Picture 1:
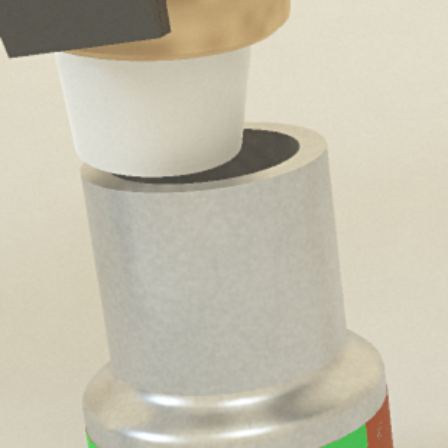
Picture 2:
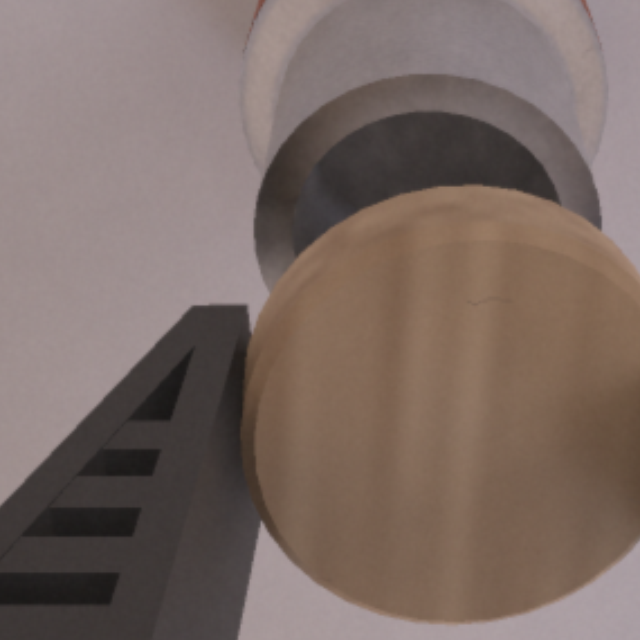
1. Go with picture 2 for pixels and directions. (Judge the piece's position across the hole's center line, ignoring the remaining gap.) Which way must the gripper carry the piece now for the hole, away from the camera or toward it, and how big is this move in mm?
Toward the camera, 5.5 mm.
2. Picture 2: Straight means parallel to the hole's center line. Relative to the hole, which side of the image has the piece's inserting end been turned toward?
Left
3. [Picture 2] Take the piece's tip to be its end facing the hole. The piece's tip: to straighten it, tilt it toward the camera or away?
Toward, by 7°.
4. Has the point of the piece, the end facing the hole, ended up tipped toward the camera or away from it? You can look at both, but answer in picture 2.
Away from it
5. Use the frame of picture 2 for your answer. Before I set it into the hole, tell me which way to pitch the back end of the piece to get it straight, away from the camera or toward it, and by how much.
Away from the camera by 7°
